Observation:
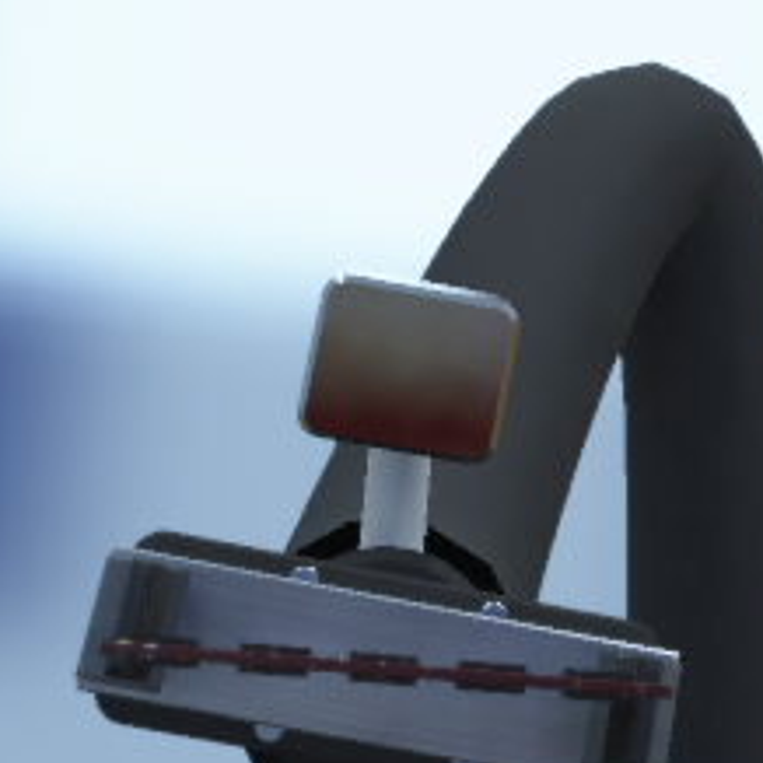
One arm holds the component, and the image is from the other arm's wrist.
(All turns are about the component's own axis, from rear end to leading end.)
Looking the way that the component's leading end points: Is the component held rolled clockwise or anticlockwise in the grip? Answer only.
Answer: Clockwise
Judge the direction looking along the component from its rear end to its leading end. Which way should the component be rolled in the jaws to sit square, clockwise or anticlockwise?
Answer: Anticlockwise
